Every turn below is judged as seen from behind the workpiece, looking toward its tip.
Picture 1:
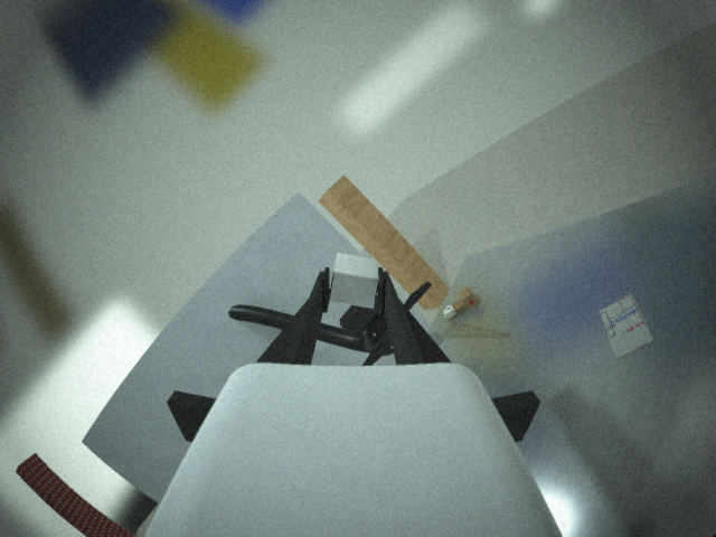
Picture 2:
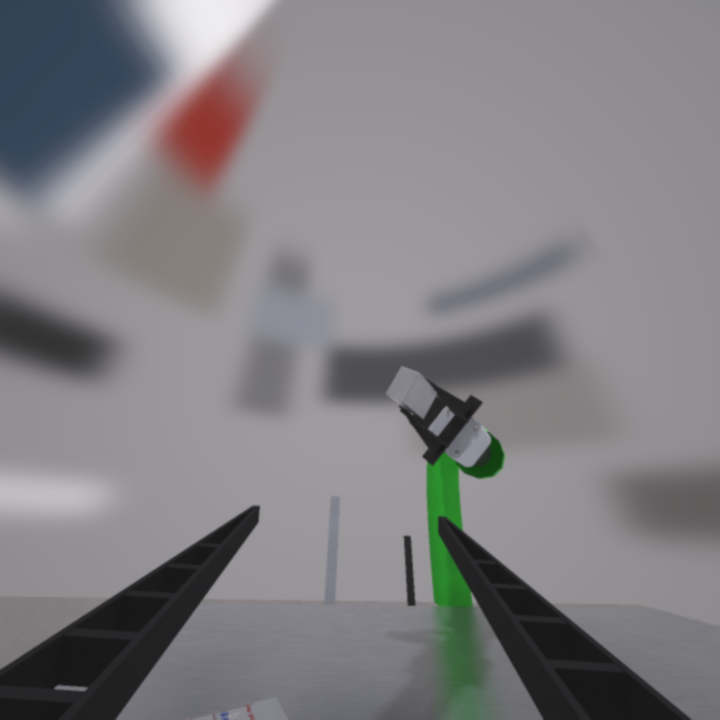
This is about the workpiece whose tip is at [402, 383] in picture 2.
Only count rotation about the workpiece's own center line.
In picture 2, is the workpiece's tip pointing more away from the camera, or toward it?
toward
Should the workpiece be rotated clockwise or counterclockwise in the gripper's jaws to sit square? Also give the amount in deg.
counterclockwise, 10°
